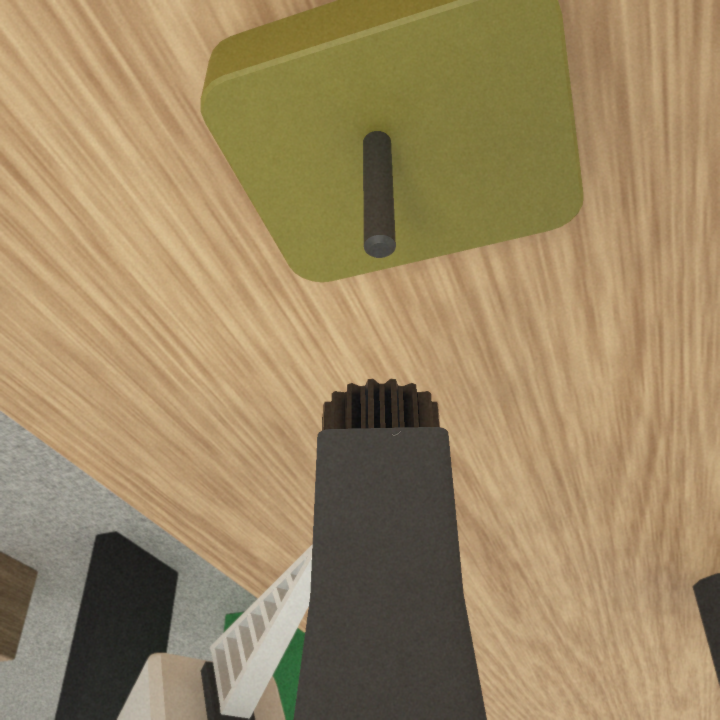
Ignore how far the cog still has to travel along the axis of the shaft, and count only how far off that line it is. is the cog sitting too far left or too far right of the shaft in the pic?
too far left
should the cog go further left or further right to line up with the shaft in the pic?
further right
